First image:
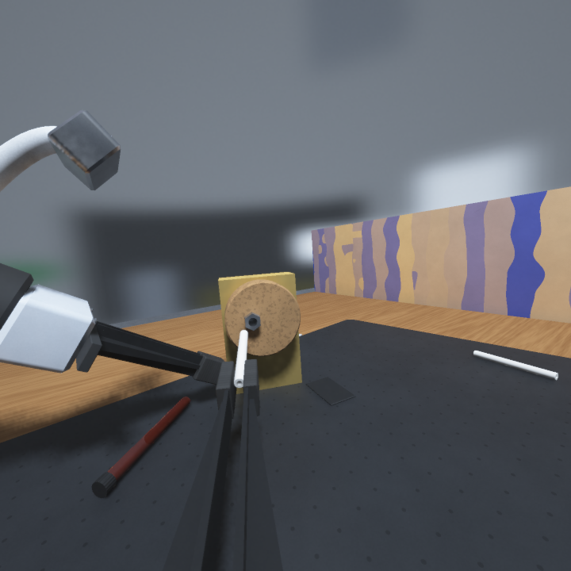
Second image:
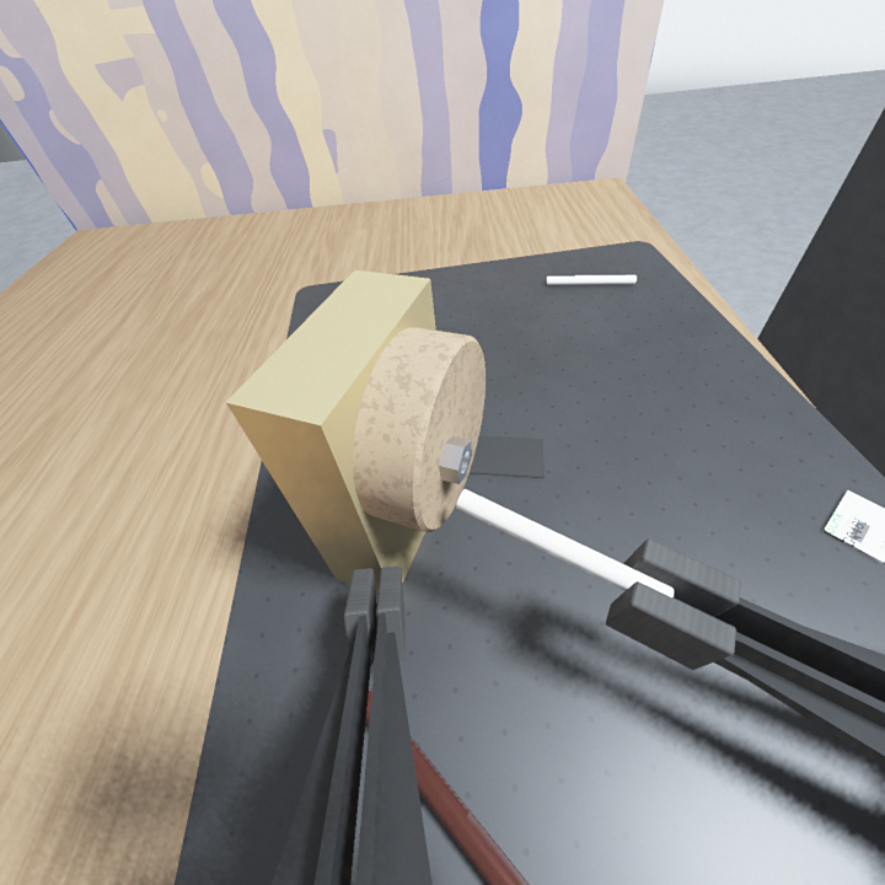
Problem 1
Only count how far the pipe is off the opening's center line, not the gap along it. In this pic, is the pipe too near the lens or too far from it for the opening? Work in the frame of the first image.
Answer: Too far

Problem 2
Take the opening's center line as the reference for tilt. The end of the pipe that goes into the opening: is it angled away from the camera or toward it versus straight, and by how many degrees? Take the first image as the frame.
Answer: Toward the camera, 7°

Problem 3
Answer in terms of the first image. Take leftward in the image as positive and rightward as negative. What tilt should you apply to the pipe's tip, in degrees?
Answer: 9°

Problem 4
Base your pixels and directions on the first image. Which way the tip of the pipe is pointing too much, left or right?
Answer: It points too much to the right.

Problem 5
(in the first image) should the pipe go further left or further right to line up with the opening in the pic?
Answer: further right

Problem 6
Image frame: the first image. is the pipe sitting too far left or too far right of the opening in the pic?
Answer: too far left
